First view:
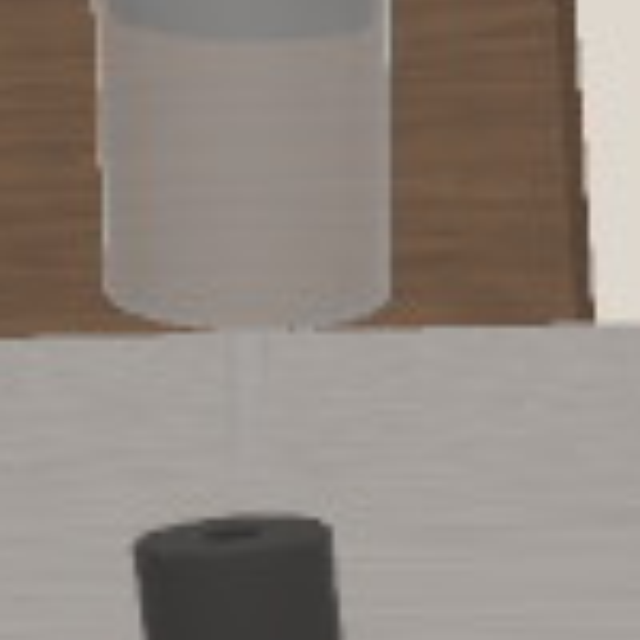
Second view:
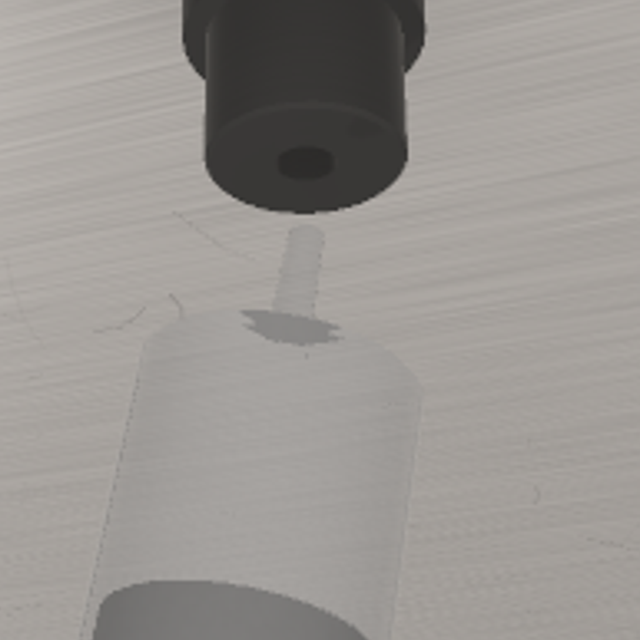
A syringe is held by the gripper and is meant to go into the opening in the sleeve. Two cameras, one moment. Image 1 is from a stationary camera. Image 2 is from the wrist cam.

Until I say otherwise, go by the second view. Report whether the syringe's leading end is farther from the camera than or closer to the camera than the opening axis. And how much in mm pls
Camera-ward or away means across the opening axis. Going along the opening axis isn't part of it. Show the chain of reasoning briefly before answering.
The second view: tip at (306, 234), opening at (305, 163)
The first view: tip at (250, 468), opening at (231, 534)
Let g be the gap along the axis, d the offset away from the second view's camera, and s the offset to the right in the second view
s ≈ 0.0 mm
In the second view it looks 5.9 mm out along the axis: 0.84 g + 0.54 d = 5.9
In the first view it looks 2.2 mm across the axis (right is positive): 0.66 d - 0.75 s = 2.2
Solving: g = 4.9 mm, d = 3.3 mm
Final answer: Farther, 3.3 mm

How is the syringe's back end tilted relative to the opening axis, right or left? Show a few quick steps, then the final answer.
Tip at (306, 234)
30 mm back along its center line: (248, 560)
If it were straight, that would be at (312, 572)
The difference has a component of 63.5 px left
At about 13.24 px/mm, that's 63.5 / 13.24 = 4.8 mm
Its back end leans asin(4.8 / 30) = 9° that way, so its tip points right
Final answer: Left

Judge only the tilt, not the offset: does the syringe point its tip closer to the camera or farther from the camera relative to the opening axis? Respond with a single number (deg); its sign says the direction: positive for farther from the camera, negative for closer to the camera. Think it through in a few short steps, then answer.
If it were straight, the syringe would be seen about 59° from end-on
It's seen about 57° from end-on
Its back end leans 59 - 57 = 2° closer to the camera, so its tip points farther from the camera
Final answer: 2
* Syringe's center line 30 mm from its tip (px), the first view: (243, 98)
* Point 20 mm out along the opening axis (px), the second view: (309, 378)
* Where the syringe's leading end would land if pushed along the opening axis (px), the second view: (305, 184)
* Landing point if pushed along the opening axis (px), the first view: (256, 526)
